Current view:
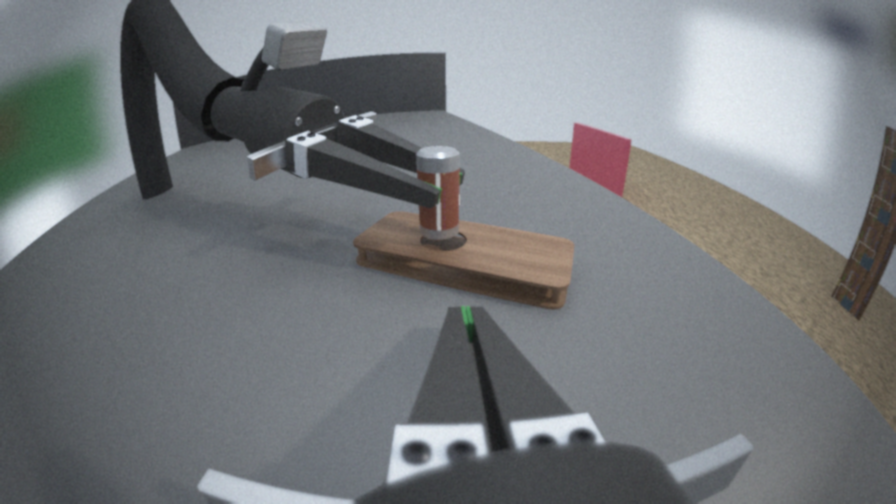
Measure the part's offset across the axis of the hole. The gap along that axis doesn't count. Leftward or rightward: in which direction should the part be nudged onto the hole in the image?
Rightward
